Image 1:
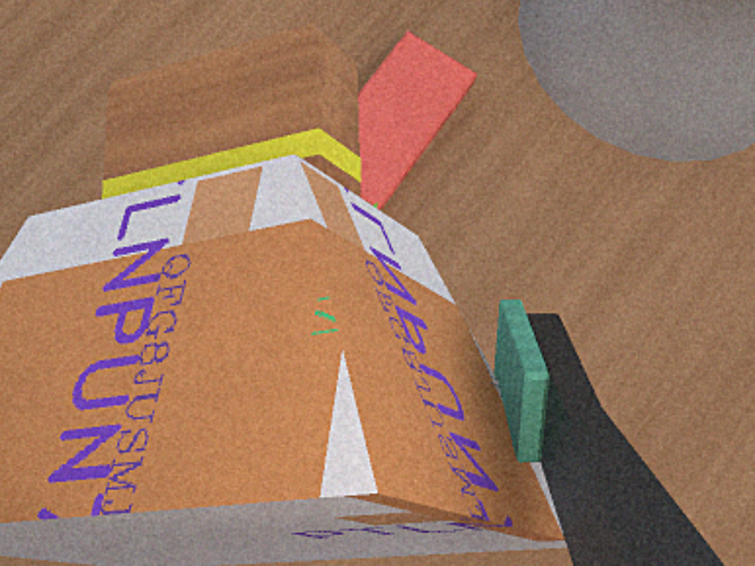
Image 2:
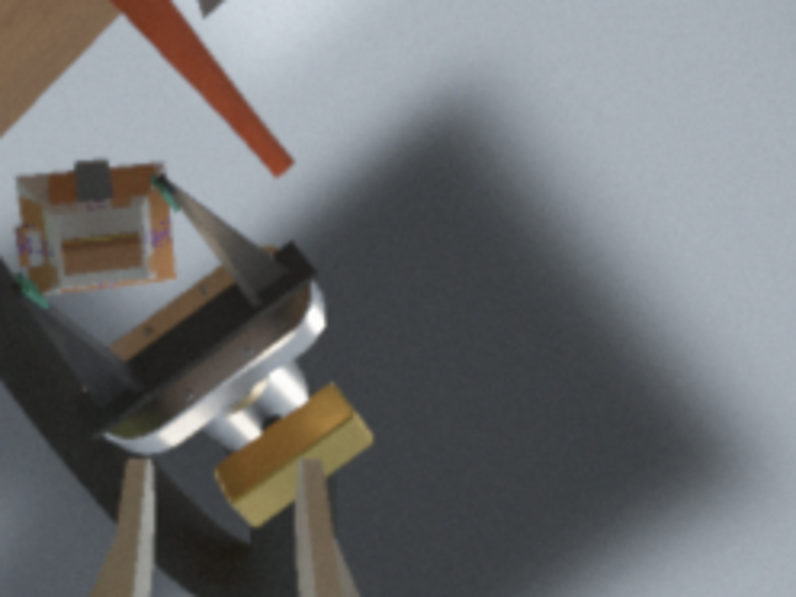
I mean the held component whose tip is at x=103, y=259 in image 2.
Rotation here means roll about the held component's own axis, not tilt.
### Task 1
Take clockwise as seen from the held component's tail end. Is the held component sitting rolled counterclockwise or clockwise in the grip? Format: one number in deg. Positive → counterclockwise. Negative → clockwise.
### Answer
31
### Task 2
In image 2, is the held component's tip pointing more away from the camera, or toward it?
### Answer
toward
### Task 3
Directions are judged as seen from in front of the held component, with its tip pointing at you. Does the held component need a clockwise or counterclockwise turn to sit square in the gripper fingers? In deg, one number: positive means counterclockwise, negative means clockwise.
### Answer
31
